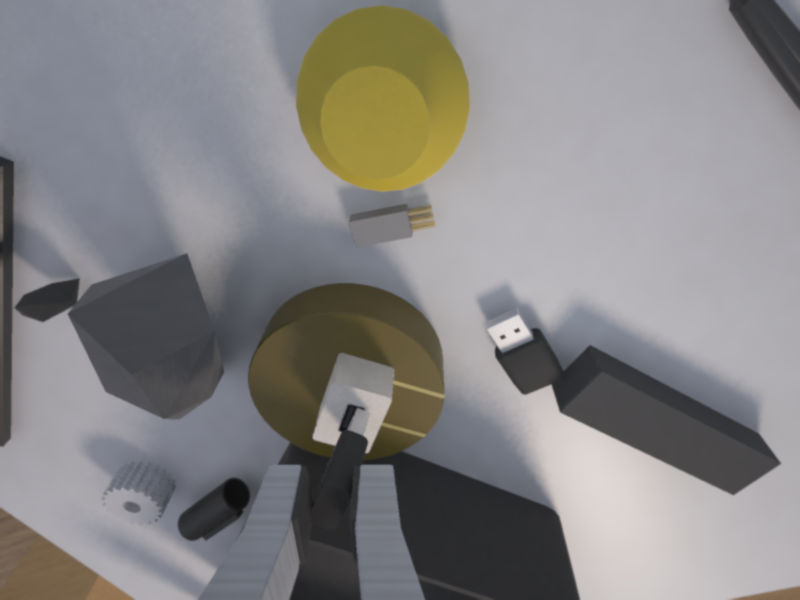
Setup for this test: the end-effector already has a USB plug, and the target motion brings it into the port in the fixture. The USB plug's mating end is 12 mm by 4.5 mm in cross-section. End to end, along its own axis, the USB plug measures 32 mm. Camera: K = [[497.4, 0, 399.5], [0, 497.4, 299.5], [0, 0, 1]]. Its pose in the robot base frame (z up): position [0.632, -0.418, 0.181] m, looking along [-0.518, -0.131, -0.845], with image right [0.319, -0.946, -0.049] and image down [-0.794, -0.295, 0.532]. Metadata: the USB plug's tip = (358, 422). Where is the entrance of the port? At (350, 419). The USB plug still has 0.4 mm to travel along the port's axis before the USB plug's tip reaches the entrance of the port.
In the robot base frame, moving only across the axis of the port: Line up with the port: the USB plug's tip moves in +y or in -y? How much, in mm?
+y, 2.4 mm
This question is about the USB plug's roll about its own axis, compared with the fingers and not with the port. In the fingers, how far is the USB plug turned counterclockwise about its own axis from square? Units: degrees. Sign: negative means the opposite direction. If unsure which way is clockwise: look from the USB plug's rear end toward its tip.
-20.3
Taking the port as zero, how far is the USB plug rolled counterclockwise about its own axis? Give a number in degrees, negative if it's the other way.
-1.4
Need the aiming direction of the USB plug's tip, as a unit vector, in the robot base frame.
[-0.01, -0.13, -0.99]
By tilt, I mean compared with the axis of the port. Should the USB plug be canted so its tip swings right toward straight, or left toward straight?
Left
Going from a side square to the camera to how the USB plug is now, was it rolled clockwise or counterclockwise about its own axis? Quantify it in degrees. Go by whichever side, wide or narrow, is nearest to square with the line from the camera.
clockwise, 4.0 degrees
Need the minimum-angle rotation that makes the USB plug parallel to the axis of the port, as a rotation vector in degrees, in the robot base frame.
[7, 0, 0]
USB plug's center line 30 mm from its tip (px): (331, 502)
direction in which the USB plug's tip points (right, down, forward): [0.16, -0.49, 0.86]
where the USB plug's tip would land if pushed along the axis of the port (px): (358, 421)
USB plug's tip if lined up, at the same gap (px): (350, 420)
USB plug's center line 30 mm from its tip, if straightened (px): (344, 507)
